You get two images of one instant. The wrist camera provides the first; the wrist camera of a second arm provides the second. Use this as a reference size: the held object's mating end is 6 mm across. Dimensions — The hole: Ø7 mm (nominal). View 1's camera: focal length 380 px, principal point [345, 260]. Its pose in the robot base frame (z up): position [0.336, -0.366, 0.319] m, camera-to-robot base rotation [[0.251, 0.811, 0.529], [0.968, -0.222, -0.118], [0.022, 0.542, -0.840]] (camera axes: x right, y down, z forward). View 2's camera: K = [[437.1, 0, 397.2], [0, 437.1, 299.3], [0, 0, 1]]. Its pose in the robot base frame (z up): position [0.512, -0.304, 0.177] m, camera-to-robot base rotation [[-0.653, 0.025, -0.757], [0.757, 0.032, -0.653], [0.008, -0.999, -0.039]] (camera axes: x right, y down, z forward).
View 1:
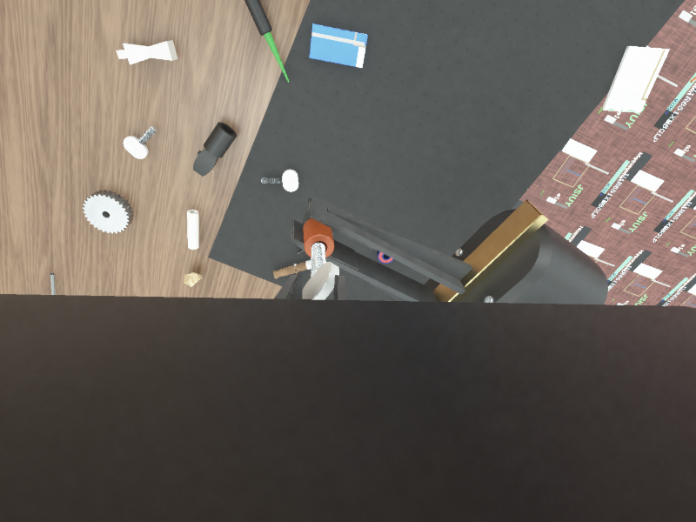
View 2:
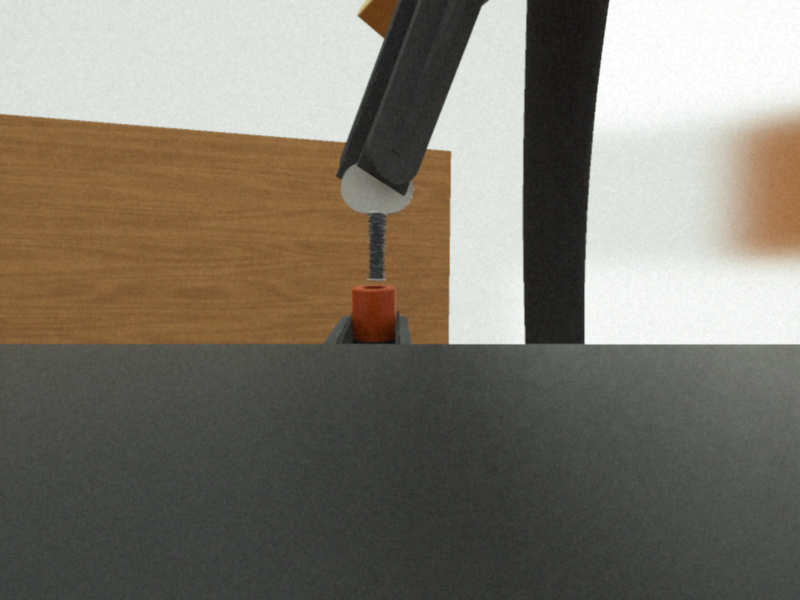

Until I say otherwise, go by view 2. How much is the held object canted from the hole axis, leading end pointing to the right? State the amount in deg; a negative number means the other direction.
-1
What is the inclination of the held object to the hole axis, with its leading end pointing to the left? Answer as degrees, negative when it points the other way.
+1
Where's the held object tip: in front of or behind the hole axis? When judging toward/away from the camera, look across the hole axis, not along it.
Behind
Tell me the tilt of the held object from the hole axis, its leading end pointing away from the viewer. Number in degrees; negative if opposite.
-5
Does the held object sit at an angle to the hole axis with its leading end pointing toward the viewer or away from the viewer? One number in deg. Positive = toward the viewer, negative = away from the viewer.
+5
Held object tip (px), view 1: [318, 247]
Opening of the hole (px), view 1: [319, 247]
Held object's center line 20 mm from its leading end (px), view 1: [318, 275]
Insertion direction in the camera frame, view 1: [-0.12, -0.60, 0.79]
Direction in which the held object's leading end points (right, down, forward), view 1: [-0.06, -0.56, 0.83]
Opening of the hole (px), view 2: [374, 287]
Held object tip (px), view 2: [376, 280]
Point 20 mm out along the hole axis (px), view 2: [373, 219]
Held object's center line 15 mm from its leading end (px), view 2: [377, 230]
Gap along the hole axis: 2 mm
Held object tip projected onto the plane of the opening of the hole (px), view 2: [376, 286]
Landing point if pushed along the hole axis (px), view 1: [318, 245]
